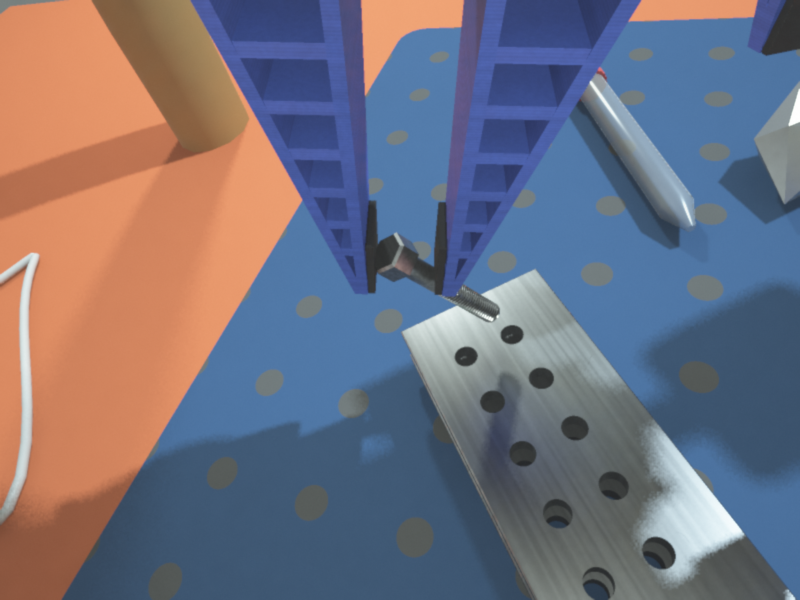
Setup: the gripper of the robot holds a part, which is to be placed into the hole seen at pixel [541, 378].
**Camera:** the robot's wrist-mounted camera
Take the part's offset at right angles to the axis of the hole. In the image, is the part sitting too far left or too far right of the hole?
Left
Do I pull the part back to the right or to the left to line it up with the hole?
right
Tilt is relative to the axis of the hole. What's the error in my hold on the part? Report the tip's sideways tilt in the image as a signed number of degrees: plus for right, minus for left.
31°
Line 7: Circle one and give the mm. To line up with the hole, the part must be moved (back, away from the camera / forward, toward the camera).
Forward, toward the camera, 15 mm
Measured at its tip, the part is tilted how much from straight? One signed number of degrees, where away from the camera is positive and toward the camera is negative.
+8°
